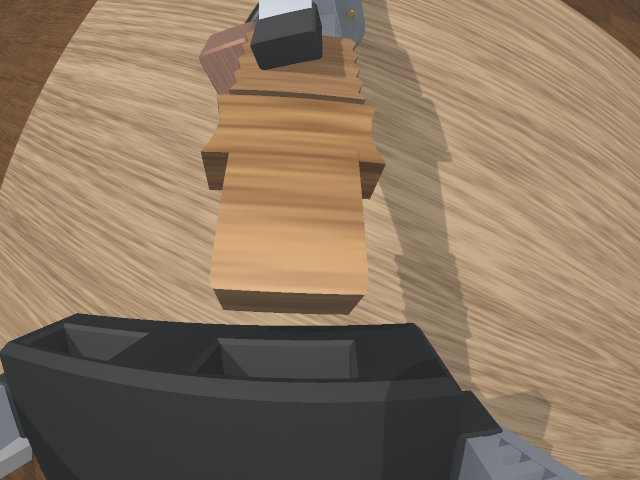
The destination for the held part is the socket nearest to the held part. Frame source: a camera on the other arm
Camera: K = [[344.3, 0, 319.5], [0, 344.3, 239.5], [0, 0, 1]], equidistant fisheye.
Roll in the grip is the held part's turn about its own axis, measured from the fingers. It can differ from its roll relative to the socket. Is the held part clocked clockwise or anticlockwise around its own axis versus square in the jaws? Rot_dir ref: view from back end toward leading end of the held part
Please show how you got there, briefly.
Across its leading end, its midline runs from (218, 300) to (356, 305)
Square in the fingers, that would run from (225, 306) to (357, 299)
So it's rolled about 20° anticlockwise
So: Anticlockwise

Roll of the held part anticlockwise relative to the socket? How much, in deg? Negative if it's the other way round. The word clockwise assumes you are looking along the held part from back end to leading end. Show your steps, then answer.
Across its leading end, its midline runs from (218, 300) to (356, 305)
Matched to the socket, that would run from (221, 304) to (357, 302)
So it's rolled about 11° anticlockwise
So: 11

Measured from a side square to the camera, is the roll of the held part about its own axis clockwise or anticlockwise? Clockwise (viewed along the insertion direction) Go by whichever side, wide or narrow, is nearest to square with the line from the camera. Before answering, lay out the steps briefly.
Across its leading end, its midline runs from (218, 300) to (356, 305)
Square to the camera, that would run from (218, 301) to (356, 305)
So it's rolled about 2° anticlockwise
So: Anticlockwise

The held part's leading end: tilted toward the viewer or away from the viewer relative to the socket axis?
Toward

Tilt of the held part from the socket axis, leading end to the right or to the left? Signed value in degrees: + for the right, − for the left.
-5

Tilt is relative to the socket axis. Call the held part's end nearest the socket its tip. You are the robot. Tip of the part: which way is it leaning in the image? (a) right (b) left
b

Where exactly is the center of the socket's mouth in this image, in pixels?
(276, 356)

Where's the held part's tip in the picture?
(287, 303)

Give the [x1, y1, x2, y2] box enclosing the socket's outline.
[192, 339, 352, 375]

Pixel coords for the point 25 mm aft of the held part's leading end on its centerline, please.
(291, 188)

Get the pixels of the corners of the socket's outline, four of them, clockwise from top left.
(219, 339), (349, 341), (352, 375), (192, 369)

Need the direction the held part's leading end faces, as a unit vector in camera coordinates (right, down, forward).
[0.01, 0.89, -0.45]

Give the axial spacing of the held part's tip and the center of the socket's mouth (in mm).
10.2 mm

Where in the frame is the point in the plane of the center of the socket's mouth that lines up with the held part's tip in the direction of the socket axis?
(290, 356)
